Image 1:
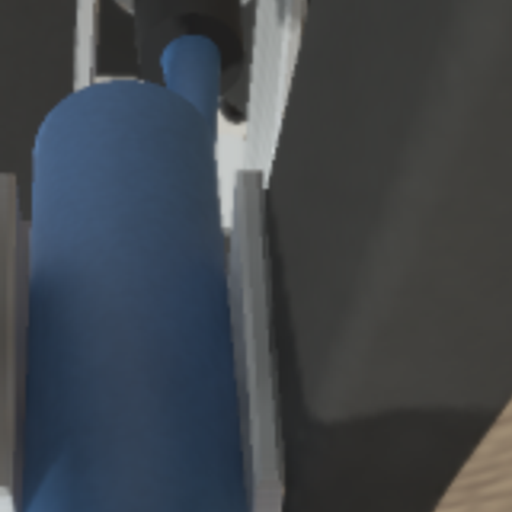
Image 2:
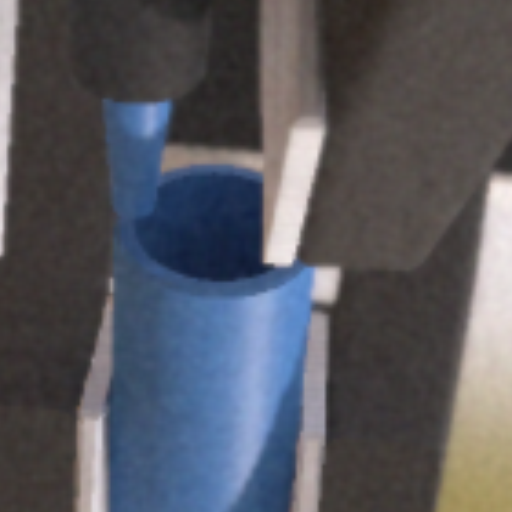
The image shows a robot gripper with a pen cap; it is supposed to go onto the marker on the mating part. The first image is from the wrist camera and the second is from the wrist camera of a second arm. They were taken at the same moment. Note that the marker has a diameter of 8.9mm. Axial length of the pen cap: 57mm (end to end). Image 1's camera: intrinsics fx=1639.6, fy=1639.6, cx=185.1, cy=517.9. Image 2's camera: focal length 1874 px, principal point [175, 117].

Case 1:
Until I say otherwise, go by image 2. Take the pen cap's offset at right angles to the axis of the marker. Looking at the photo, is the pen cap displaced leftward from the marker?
No
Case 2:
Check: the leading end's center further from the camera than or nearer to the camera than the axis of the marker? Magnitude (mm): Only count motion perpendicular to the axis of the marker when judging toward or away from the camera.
0.0 mm
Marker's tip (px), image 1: [197, 146]
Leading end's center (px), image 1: [125, 155]
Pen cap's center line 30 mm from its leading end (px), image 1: [133, 466]
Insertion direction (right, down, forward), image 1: [-0.04, -0.75, 0.66]
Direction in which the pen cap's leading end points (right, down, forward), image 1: [-0.04, -0.75, 0.66]
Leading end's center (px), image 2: [216, 225]
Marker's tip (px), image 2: [133, 204]
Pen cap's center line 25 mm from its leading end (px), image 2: [199, 495]
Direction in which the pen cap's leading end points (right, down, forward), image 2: [0.04, -0.79, -0.61]
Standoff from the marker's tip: 1.4 mm
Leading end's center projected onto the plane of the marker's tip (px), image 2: [218, 208]
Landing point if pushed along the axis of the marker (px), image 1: [124, 143]
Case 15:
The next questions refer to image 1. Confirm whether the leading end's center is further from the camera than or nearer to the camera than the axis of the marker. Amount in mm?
Nearer, 0.5 mm
